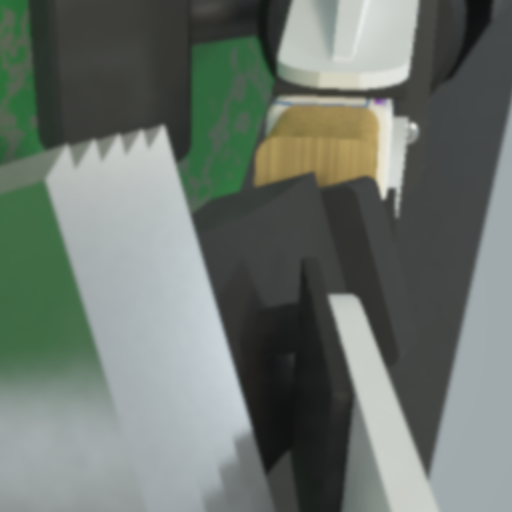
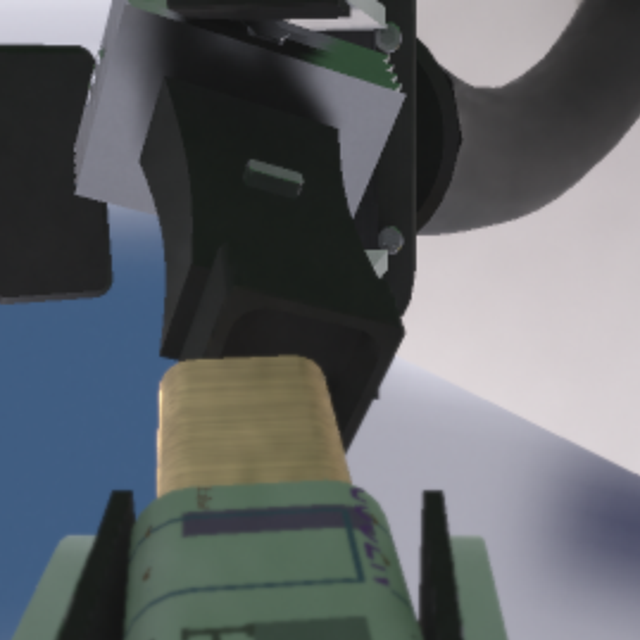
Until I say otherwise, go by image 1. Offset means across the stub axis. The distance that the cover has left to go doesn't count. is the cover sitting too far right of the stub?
yes
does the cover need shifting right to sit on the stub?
no
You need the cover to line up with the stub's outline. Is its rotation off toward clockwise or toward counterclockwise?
It's off toward counterclockwise.
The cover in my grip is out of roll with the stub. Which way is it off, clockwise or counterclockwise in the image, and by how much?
Counterclockwise, by 20°.
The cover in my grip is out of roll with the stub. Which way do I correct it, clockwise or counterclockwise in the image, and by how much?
Clockwise, by 20°.
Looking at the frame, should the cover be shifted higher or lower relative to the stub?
Higher
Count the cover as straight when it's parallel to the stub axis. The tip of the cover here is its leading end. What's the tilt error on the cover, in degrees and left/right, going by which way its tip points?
16° right
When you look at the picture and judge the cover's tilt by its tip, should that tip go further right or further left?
The tip should go further left.
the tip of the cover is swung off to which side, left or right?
right
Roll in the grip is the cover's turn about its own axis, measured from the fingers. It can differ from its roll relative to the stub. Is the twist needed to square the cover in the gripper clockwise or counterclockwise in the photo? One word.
clockwise
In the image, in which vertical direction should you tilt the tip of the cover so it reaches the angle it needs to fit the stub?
Up
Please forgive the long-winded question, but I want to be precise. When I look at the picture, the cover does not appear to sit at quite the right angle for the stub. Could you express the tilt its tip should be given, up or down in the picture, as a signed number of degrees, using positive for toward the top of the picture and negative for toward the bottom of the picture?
+3°
